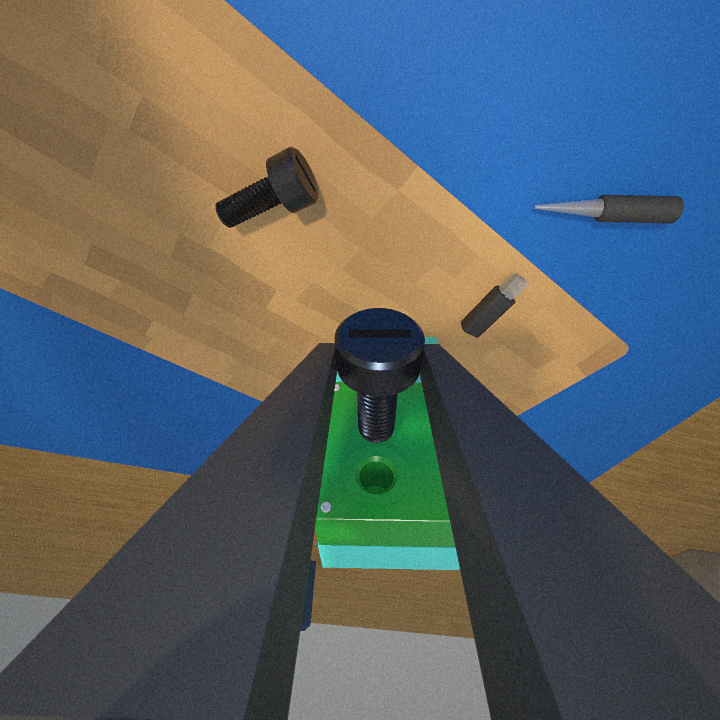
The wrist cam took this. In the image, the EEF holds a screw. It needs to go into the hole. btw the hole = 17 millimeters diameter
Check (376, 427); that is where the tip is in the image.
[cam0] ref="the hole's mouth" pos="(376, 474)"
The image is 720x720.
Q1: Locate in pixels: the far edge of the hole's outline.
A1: (377, 459)

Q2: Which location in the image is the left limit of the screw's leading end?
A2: (359, 427)

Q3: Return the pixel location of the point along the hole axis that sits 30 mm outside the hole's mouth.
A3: (377, 441)

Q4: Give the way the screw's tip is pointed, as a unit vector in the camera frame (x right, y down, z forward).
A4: [0.01, 0.69, 0.72]

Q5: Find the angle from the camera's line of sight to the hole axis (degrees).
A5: 29°

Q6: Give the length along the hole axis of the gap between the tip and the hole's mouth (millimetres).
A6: 39.4 mm

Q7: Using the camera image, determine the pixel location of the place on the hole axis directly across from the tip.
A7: (378, 429)

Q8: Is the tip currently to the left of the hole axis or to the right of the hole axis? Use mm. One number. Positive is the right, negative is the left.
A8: -0.9

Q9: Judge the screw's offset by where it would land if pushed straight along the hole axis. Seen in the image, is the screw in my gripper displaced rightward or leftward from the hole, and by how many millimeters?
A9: Leftward, 0.9 mm
